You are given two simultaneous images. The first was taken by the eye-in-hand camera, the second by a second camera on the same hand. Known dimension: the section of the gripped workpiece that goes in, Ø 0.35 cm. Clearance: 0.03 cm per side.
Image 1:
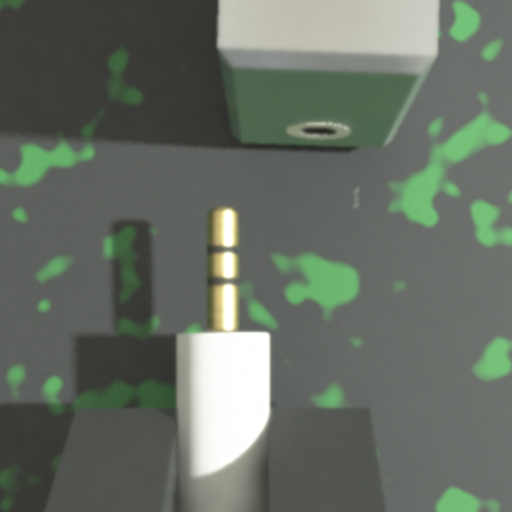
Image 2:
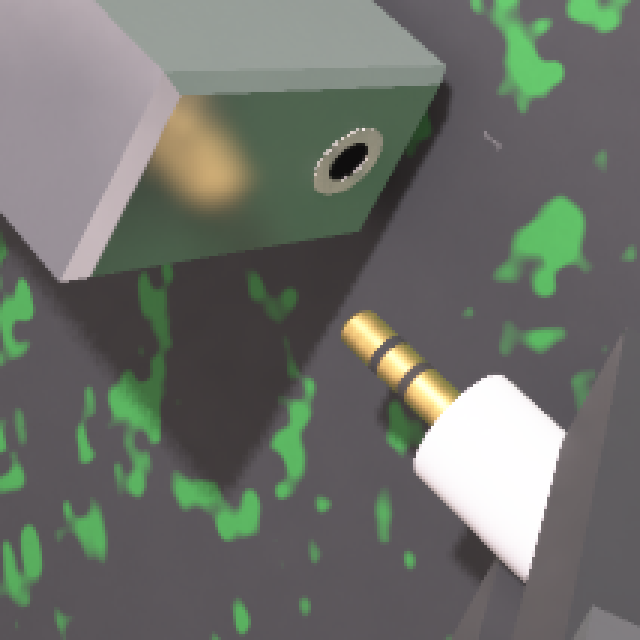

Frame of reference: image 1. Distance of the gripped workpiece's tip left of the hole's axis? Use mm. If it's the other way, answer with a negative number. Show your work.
Tip at x=222, y=208, hole at x=318, y=131
Gap along the axis ≈ 9.3 mm
Pushed straight in, it lands at x=225, y=125
Its miss has a component of 93.5 px left
Scale that way ≈ 8.91 px/mm
Offset = 93.5 / 8.91 = 10.5 mm
So: 10.5

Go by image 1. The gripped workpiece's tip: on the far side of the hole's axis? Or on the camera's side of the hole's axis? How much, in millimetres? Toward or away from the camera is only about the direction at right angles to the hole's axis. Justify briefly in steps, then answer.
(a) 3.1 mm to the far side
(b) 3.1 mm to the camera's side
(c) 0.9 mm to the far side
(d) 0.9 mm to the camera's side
Image 1: tip at x=222, y=208, hole at x=318, y=131
Image 2: tip at x=353, y=322, hole at x=348, y=161
Let g be the gap along the axis, d the offset away from image 1's camera, and s the offset to the right in image 1
s ≈ -10.5 mm
In image 1 it looks 8.7 mm out along the axis: 0.97 g + 0.24 d + 0.01 s = 8.7
In image 2 it looks 9.4 mm across the axis (down is positive): -0.53 d - 0.85 s = 9.4
Solving: g = 9.3 mm, d = -0.9 mm
So: d

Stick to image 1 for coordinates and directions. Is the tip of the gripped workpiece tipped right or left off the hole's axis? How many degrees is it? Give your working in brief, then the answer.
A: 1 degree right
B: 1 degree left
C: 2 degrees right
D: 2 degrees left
Tip at x=222, y=208
30 mm back along its center line: x=223, y=476
If it were straight, that would be at x=213, y=476
The difference has a component of 9.9 px right
At about 8.92 px/mm, that's 9.9 / 8.92 = 1.1 mm
Its rear end leans asin(1.1 / 30) = 2° that way, so its tip points left
So: D
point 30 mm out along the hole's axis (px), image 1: x=309, y=396
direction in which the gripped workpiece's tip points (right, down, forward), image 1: [0.00, -1.00, -0.02]
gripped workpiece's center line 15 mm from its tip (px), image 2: x=470, y=433
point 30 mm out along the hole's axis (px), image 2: x=579, y=385
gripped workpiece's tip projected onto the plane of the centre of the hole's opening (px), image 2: x=289, y=256
